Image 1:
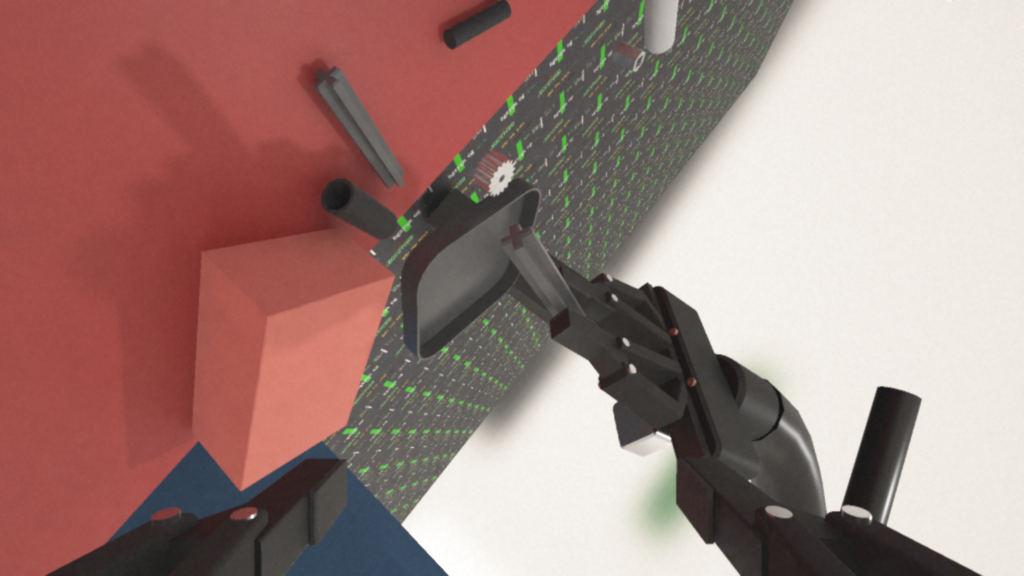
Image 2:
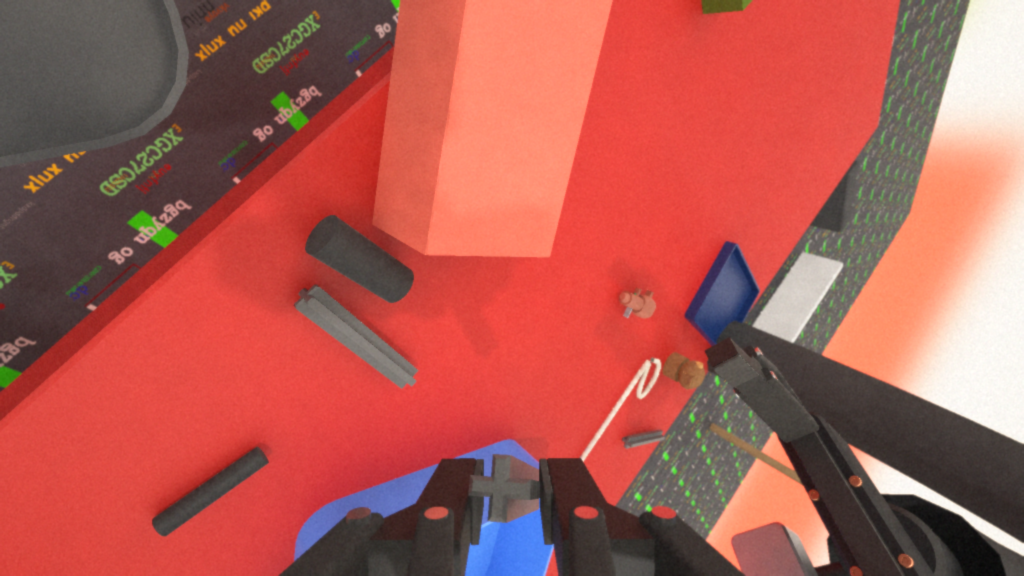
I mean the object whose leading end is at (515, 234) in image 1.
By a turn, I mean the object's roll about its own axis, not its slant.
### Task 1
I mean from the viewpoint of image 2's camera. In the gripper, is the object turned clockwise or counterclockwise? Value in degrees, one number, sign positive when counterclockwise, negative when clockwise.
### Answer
-4
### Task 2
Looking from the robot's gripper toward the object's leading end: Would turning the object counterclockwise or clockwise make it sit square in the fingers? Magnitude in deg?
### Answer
counterclockwise, 4°
